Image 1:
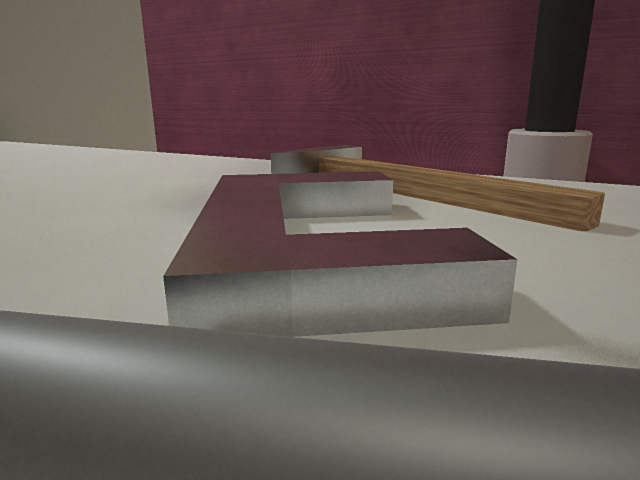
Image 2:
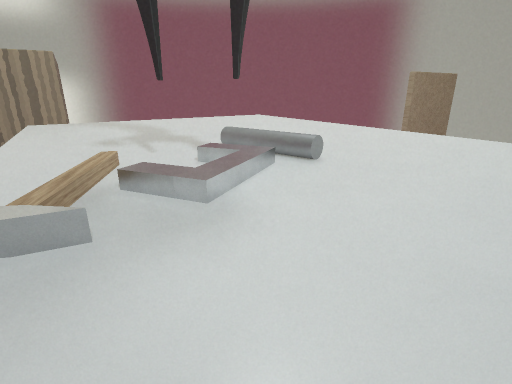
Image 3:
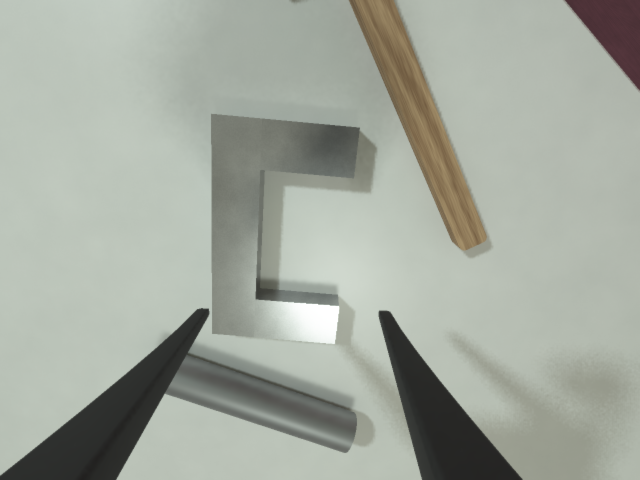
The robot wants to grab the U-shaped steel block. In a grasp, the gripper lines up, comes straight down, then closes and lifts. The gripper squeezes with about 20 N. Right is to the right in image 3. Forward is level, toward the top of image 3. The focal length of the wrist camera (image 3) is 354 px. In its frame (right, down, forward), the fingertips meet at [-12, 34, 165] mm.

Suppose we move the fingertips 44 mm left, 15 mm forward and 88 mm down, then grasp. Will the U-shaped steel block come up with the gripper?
Yes

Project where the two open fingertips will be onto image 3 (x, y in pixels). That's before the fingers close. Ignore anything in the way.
[183, 229] and [297, 230]

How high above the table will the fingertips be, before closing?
3 mm
